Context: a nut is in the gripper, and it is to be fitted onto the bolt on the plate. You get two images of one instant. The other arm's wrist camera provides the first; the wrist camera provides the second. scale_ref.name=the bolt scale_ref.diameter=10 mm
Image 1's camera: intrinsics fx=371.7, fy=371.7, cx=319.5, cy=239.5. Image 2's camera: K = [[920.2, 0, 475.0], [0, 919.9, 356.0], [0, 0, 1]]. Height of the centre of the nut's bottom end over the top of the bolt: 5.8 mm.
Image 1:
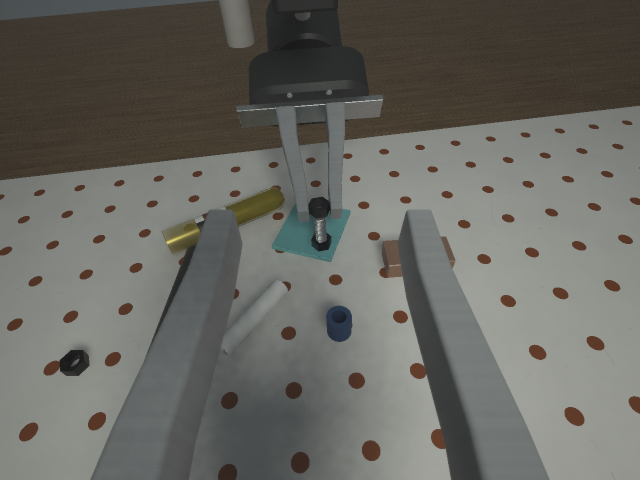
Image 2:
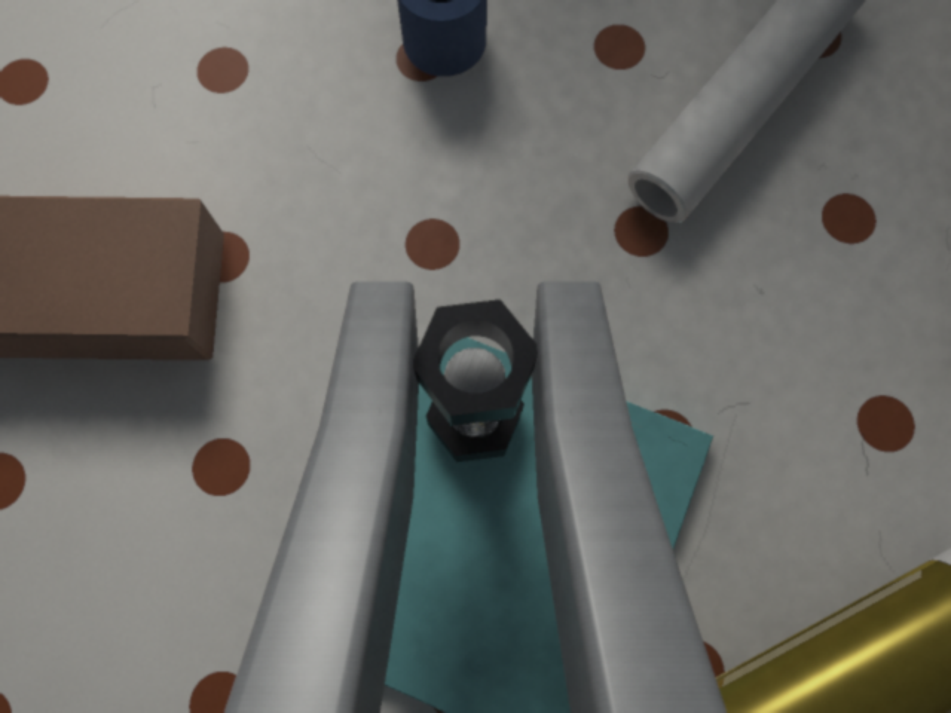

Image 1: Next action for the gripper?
It's lined up and straight, so slide it straight on.
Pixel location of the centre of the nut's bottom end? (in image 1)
(319, 211)
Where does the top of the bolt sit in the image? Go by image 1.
(319, 216)
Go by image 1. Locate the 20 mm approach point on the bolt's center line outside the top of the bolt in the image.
(318, 198)
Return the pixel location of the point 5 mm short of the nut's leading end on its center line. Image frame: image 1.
(319, 206)
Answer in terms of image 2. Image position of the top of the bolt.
(474, 377)
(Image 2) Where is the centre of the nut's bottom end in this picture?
(475, 370)
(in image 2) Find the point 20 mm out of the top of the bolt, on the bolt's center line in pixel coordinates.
(474, 343)
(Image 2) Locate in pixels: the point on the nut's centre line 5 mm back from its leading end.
(475, 362)
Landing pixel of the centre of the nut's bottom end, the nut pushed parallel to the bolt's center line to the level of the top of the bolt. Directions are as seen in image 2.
(475, 379)
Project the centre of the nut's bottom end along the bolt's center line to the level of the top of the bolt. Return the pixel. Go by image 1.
(319, 216)
